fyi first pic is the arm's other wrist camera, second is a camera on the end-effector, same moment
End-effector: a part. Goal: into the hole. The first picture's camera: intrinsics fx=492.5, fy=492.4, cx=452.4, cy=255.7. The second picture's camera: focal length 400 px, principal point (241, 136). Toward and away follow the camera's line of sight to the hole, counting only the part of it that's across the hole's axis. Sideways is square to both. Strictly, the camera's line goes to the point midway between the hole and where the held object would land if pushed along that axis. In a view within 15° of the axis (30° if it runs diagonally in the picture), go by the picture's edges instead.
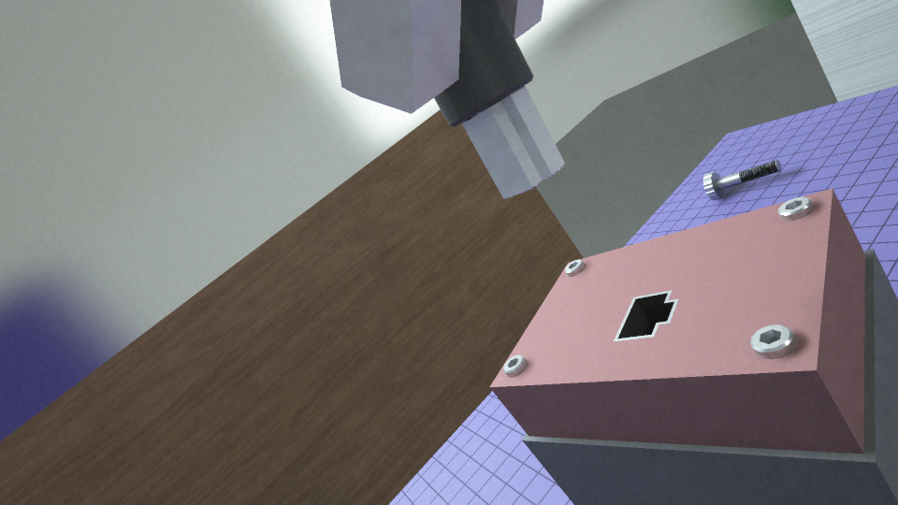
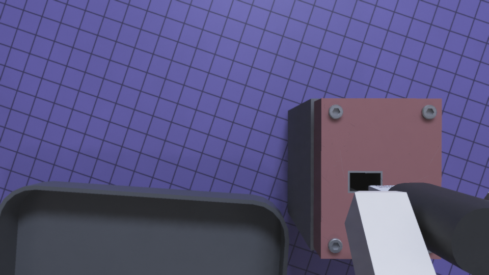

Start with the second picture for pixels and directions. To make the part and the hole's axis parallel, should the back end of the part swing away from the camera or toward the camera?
toward

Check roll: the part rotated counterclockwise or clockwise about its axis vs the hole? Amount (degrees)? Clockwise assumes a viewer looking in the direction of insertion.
counterclockwise, 0.2 degrees

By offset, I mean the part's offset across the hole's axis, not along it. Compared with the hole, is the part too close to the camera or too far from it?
Too close

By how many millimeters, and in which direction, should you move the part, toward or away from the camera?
4.5 mm away from the camera

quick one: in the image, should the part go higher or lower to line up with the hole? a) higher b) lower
a

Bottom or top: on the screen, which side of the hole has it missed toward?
bottom

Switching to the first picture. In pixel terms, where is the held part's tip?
(534, 180)

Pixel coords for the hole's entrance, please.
(643, 315)

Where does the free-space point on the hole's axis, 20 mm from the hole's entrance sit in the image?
(591, 237)

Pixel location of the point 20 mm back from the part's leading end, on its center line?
(478, 76)

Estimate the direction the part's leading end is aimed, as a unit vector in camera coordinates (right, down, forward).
[0.50, 0.84, 0.21]

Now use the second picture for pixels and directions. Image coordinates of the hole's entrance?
(365, 181)

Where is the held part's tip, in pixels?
(386, 196)

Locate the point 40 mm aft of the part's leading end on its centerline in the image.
(475, 233)

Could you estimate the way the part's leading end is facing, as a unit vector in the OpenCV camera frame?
[-0.10, -0.05, 0.99]

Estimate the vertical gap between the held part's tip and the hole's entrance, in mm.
36.4 mm

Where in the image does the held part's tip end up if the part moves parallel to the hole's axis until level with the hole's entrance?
(353, 182)

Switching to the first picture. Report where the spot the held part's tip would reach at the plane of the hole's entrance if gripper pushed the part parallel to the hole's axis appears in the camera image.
(636, 332)

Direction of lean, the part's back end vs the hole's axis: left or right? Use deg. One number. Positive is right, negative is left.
+5.5
